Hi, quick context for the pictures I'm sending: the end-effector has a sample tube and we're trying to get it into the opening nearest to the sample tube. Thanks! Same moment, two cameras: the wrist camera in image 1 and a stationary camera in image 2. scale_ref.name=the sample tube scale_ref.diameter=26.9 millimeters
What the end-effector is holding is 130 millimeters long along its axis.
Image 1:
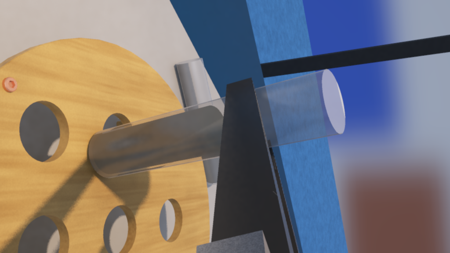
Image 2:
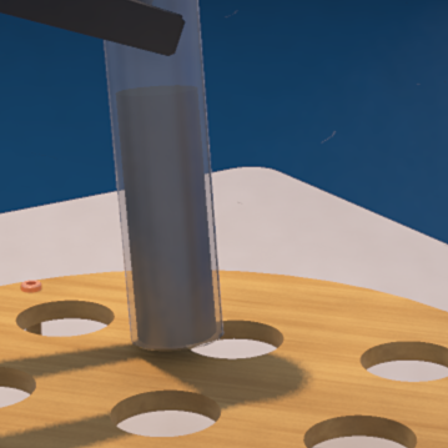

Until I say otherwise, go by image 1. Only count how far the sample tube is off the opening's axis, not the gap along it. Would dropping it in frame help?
No

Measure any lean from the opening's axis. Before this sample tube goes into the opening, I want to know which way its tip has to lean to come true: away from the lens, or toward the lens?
Toward the lens

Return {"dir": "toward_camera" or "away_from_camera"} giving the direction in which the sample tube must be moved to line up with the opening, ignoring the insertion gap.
{"dir": "away_from_camera"}

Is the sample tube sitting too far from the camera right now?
No

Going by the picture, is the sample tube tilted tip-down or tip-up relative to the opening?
tip-down

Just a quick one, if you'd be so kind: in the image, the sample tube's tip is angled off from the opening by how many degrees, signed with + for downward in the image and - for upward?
+7°

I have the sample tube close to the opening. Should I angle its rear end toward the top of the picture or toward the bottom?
Bottom
